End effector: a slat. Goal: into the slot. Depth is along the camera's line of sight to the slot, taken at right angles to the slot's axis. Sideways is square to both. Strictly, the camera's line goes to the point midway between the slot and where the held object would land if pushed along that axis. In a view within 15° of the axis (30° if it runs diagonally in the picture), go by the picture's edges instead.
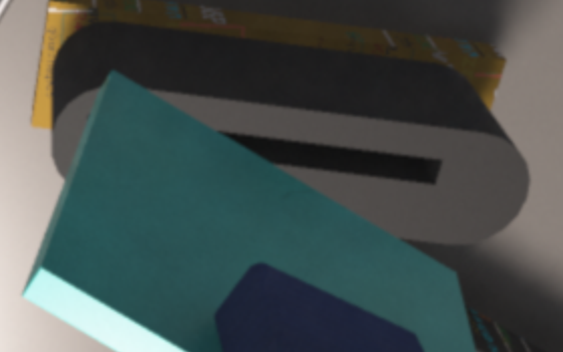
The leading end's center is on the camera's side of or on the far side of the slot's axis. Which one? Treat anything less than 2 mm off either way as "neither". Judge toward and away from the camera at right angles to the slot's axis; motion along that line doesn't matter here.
camera's side
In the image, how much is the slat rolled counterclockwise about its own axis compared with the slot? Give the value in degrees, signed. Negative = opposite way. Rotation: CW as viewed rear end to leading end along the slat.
-21
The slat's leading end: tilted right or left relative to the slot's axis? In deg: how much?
right, 7°
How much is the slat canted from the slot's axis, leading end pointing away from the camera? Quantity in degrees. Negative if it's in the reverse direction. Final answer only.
+6
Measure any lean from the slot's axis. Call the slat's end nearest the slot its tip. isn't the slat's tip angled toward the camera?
no
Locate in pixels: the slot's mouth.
[263, 149]
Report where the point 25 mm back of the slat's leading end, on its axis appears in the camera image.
[276, 251]
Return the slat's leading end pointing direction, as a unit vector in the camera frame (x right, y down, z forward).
[0.20, -0.41, 0.89]
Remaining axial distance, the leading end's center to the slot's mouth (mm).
27.0 mm
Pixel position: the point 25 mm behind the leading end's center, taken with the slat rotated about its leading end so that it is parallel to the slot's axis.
[302, 260]
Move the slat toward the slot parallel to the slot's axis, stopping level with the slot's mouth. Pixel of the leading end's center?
[254, 114]
